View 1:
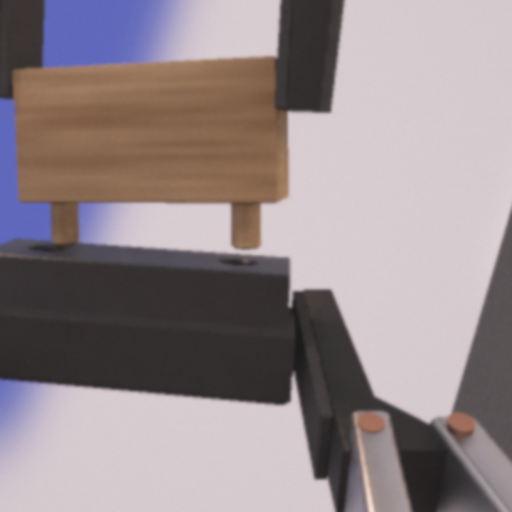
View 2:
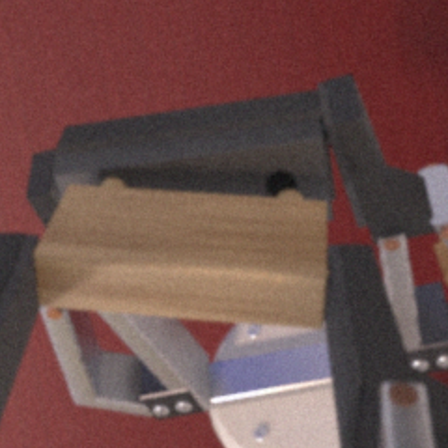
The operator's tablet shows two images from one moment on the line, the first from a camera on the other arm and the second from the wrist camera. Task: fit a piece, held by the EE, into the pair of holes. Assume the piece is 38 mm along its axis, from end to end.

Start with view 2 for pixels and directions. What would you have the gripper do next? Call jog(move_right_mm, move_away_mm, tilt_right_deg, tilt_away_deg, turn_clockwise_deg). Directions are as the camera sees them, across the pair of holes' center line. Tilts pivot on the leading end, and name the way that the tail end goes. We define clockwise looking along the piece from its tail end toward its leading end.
jog(-1.6, 2.2, 4, -1, -11)
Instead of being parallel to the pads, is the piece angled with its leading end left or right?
Right
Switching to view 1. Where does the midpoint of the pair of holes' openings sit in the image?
(140, 254)
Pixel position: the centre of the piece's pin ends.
(152, 245)
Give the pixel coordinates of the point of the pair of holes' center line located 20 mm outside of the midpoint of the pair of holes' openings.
(145, 160)
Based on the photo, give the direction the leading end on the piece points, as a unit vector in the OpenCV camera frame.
[0.02, 1.00, 0.08]
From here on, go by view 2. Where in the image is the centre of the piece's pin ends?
(201, 194)
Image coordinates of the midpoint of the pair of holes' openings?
(194, 198)
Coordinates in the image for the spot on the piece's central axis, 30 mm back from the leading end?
(183, 268)
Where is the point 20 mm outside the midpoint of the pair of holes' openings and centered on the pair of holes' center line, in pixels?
(188, 244)
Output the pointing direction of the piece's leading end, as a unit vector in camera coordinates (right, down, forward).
[0.13, -0.44, 0.89]
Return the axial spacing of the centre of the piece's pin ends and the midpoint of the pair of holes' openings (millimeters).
1.8 mm
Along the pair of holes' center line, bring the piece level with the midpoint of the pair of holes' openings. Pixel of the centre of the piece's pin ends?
(201, 190)
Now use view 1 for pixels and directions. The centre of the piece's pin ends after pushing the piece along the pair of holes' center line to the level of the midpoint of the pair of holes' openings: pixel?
(152, 254)
